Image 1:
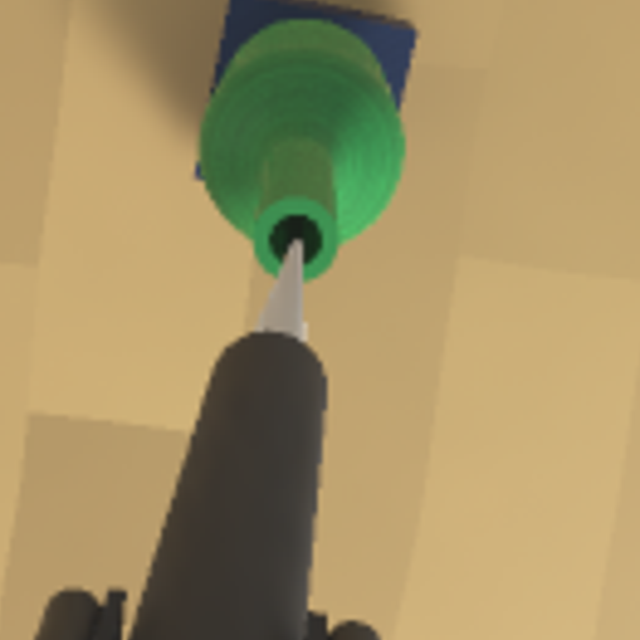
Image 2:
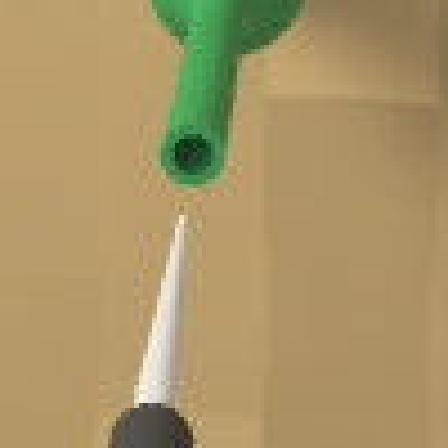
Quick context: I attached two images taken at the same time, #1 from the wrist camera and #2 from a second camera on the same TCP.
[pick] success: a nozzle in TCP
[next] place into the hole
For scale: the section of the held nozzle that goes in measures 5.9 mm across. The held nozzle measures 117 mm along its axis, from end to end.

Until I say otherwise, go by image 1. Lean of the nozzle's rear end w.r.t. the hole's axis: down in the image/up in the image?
down
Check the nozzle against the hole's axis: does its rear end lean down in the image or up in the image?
down
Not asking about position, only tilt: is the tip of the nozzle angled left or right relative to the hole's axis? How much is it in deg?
right, 2°
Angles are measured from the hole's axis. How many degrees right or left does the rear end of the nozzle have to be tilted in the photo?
2° right.
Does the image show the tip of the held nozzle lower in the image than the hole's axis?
no
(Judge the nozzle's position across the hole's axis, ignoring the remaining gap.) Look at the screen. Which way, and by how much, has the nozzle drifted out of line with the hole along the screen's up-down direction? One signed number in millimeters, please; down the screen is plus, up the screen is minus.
-2.3 mm
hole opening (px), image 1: (295, 240)
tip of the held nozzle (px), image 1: (297, 245)
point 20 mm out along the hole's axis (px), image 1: (293, 274)
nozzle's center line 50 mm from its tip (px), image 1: (271, 372)
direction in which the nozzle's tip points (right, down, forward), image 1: [0.07, -0.30, 0.95]
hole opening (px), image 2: (192, 155)
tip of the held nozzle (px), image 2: (183, 218)
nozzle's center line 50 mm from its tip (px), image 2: (155, 419)
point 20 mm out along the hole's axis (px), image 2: (180, 219)
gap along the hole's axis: 15.5 mm
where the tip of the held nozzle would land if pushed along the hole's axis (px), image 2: (192, 169)
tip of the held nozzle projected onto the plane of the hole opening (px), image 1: (298, 221)
